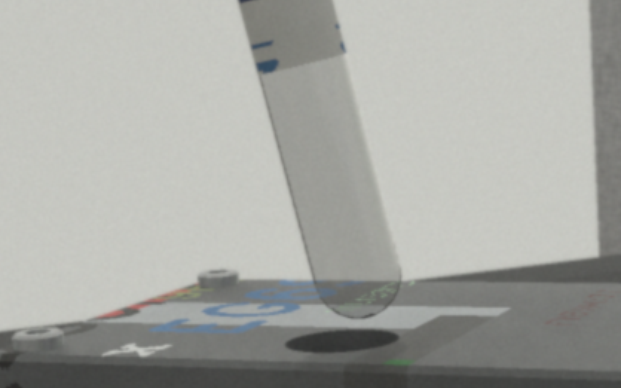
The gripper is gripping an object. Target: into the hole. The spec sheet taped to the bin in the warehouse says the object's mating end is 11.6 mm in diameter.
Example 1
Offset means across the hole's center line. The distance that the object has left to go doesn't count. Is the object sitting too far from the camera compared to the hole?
No
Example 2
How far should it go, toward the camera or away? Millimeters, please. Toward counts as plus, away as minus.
-1.9 mm
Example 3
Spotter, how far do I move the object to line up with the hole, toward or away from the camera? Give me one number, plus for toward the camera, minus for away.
-1.9 mm
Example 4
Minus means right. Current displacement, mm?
-3.7 mm
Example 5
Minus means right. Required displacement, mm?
3.7 mm
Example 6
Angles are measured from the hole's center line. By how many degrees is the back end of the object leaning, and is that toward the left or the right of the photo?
11°, toward the left.
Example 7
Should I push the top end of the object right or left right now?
Right
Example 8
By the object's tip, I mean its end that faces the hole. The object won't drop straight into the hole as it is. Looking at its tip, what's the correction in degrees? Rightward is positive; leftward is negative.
-11°
